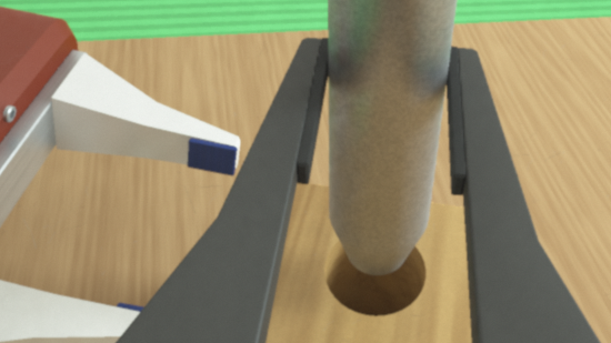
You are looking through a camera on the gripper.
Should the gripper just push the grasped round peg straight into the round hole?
Yes. It's lined up and straight, so slide it straight in.
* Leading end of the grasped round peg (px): (376, 249)
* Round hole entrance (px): (375, 269)
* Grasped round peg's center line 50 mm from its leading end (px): (384, 122)
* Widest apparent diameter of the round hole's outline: 101 px
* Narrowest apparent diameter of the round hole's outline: 87 px
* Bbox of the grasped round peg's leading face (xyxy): [346, 225, 406, 275]
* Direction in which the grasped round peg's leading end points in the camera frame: [-0.03, 0.80, 0.59]
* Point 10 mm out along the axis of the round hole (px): (376, 248)
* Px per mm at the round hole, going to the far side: 2.9
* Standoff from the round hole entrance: 10.4 mm
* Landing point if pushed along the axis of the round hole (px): (375, 270)
